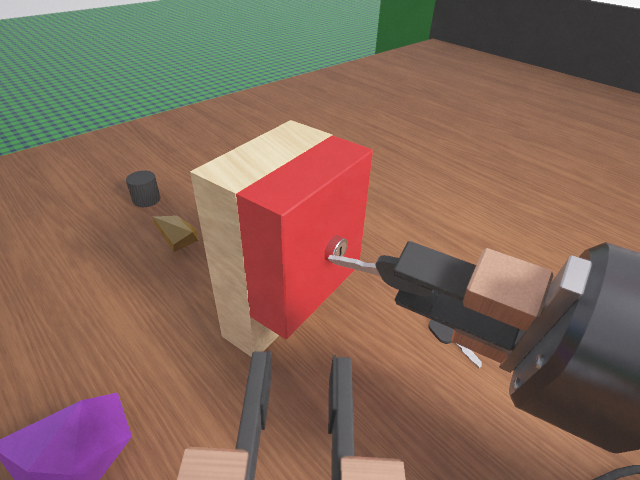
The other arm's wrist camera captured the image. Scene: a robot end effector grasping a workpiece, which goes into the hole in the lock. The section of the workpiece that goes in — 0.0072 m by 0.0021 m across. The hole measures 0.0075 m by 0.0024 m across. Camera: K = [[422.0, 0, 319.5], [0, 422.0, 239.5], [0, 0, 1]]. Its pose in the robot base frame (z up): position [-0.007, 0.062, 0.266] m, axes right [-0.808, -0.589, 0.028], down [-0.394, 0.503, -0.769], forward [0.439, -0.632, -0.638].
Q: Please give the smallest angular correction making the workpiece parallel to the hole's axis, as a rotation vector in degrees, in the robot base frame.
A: [0, -14, -2]

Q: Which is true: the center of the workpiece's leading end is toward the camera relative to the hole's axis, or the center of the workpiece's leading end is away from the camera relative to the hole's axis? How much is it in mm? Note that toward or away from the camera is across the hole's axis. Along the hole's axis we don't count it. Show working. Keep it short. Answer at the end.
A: Tip at (329, 257), hole at (340, 251)
Gap along the axis ≈ 21.3 mm
Pushed straight in, it lands at (294, 240)
Its miss has a component of 45.5 px toward the camera
Scale that way ≈ 0.77 px/mm
Offset = 45.5 / 0.77 = 59.1 mm
So: 59.1 mm toward

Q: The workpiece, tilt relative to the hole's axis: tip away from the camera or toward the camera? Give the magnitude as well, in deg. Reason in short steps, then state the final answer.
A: If it were straight, the workpiece would be seen about 66° from end-on
It's seen about 58° from end-on
Its tail end leans 66 - 58 = 8° toward the camera, so its tip points away from the camera
So: 8° away

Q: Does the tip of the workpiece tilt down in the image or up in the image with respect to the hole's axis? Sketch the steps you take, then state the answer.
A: Tip at (329, 257)
30 mm back along its center line: (386, 271)
If it were straight, that would be at (385, 285)
The difference has a component of 13.2 px up in the image
At about 2.27 px/mm, that's 13.2 / 2.27 = 5.8 mm
Its tail end leans asin(5.8 / 30) = 11° that way, so its tip points down in the image
So: down

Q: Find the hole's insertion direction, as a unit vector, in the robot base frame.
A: [1.00, 0.00, 0.00]

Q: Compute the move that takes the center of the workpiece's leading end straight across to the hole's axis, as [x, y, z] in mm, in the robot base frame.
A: [0.0, -44.8, -38.6]

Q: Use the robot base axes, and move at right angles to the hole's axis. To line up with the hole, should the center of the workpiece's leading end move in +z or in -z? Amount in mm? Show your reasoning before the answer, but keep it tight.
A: Move down in the image ≈ -5.5 mm, along [0.00, 0.72, -0.69]
Move away from the camera ≈ 58.9 mm, along [0.00, -0.69, -0.72]
z: -5.5 × -0.69 + 58.9 × -0.72 = -38.6 mm
So: 38.6 mm -z

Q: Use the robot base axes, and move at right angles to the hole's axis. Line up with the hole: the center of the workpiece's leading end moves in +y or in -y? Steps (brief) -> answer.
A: Move down in the image ≈ -5.5 mm, along [0.00, 0.72, -0.69]
Move away from the camera ≈ 58.9 mm, along [0.00, -0.69, -0.72]
y: -5.5 × 0.72 + 58.9 × -0.69 = -44.6 mm
So: -y

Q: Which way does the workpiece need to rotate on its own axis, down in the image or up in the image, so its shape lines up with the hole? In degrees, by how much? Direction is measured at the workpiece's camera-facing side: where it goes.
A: Unclear from this view: probably between 46° up and 15° up. A closer look or another angle would help.
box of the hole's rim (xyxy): [339, 246, 341, 257]
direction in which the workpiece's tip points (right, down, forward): [-0.81, -0.18, 0.56]
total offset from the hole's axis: 59.1 mm
